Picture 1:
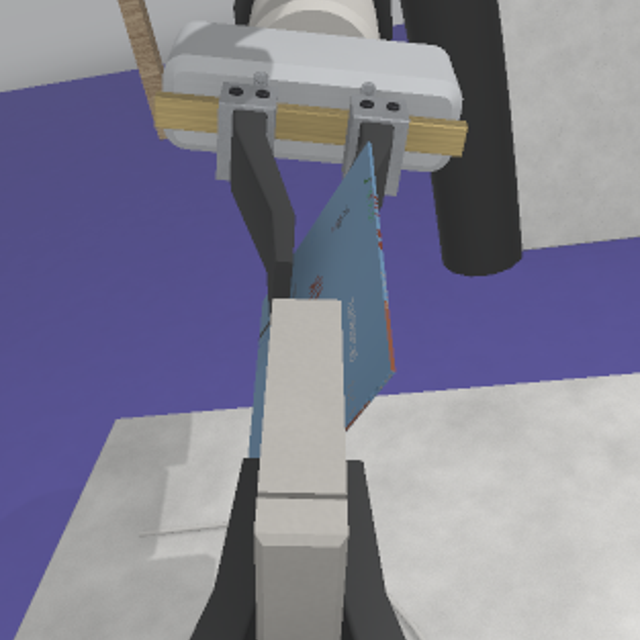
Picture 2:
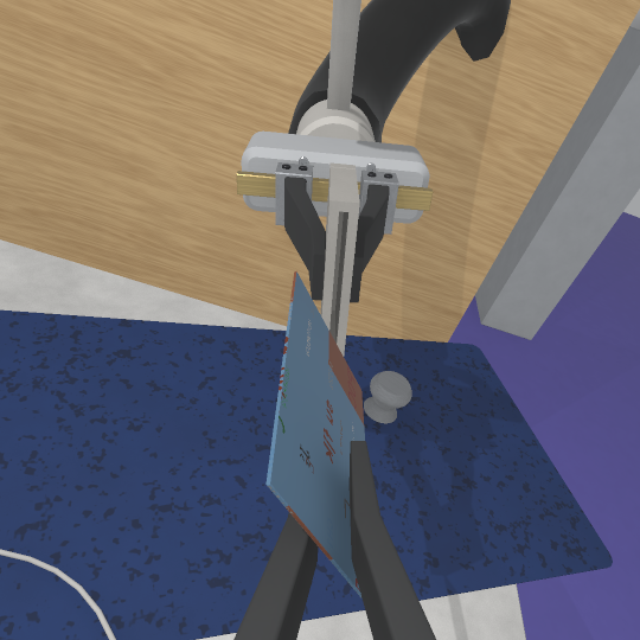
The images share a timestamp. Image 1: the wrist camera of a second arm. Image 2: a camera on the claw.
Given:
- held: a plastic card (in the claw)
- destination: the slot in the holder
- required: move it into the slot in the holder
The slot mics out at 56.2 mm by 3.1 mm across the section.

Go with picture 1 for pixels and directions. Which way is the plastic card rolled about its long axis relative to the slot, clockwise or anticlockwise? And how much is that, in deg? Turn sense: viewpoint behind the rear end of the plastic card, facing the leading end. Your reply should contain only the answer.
29° anticlockwise
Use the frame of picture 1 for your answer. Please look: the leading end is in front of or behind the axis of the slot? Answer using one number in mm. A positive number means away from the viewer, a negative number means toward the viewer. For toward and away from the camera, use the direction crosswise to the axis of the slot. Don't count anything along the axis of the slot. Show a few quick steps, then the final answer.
Picture 1: leading end at (309, 473), slot at (303, 459)
Picture 2: leading end at (330, 336), slot at (337, 291)
Let g be the gap along the axis, d the offset away from picture 1's camera, and s the offset to the right in picture 1
s ≈ 1.2 mm
In picture 1 it looks -2.4 mm out along the axis: 0.71 g - 0.7 d = -2.4
In picture 2 it looks 15.3 mm out along the axis: 0.48 g + 0.87 d - 0.08 s = 15.3
Solving: g = 9.1 mm, d = 12.7 mm
So: 12.7
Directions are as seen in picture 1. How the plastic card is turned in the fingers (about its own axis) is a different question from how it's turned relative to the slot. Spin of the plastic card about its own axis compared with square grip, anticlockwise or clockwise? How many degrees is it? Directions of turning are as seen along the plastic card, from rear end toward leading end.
24° anticlockwise
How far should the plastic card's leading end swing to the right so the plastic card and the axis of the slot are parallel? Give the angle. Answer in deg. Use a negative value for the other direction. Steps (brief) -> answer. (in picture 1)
Leading end at (309, 473)
50 mm back along its center line: (312, 308)
If it were straight, that would be at (312, 308)
The difference has a component of 0.0 px to the left
At about 4.48 px/mm, that's 0.0 / 4.48 = 0.0 mm
Its rear end leans asin(0.0 / 50) = 0° that way
So: 0
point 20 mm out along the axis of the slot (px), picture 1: (304, 378)
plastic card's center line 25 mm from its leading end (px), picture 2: (330, 380)
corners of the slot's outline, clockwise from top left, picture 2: (339, 211), (348, 212), (335, 357), (327, 356)
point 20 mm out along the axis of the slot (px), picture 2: (337, 322)
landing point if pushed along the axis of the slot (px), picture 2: (331, 322)
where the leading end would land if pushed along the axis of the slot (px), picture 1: (309, 513)
